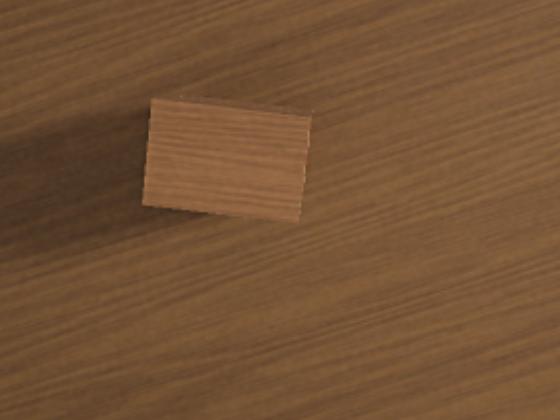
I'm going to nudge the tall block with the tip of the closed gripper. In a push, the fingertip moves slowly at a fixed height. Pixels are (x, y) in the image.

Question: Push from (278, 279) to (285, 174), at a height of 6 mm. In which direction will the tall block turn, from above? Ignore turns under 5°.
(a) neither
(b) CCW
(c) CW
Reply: b
